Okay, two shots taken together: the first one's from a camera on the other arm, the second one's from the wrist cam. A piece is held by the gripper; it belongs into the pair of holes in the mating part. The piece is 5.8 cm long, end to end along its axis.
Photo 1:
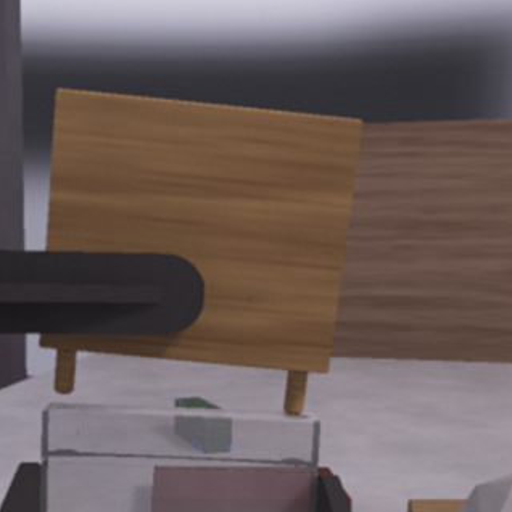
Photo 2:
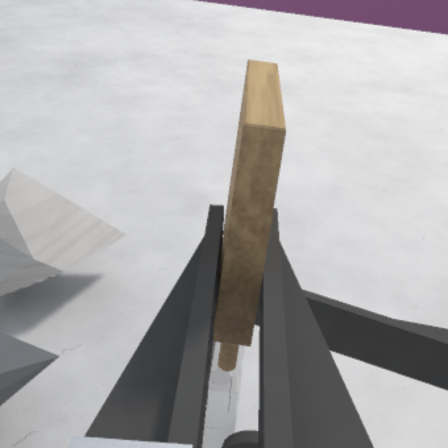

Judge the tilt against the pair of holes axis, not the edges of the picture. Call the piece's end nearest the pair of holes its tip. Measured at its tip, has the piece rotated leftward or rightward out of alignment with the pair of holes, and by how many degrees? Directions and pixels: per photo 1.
Leftward, 3.6°
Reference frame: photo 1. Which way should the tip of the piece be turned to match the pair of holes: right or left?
Right
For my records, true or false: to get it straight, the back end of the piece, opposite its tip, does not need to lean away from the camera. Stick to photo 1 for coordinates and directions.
False
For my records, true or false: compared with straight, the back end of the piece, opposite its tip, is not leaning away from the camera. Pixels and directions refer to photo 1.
True
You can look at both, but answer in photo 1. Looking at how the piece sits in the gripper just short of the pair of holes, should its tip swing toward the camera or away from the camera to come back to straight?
Its tip should swing 3.6° toward the camera.
